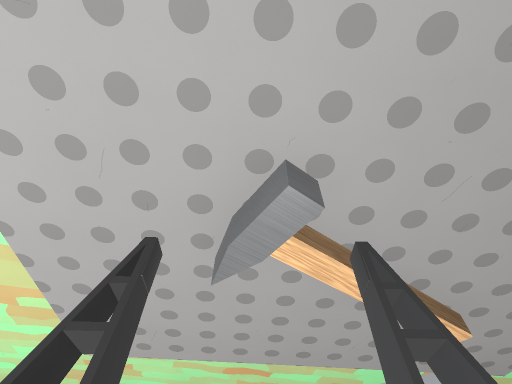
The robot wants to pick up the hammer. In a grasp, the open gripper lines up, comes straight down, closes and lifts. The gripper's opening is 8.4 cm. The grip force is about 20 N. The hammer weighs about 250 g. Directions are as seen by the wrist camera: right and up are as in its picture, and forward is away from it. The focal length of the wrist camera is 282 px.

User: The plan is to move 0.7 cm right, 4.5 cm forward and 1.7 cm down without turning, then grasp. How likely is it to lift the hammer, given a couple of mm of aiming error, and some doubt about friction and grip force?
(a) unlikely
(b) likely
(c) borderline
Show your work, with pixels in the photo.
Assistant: Open fingertips: [197, 259] and [337, 262]
Their height above the table: 0.8 cm
Way in: a finger hits the hammer at [339, 279].
Answer: a

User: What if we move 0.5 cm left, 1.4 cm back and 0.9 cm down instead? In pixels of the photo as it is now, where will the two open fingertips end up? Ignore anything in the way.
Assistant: [136, 275] and [353, 280]

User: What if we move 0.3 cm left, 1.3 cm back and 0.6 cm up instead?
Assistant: [141, 236] and [355, 241]
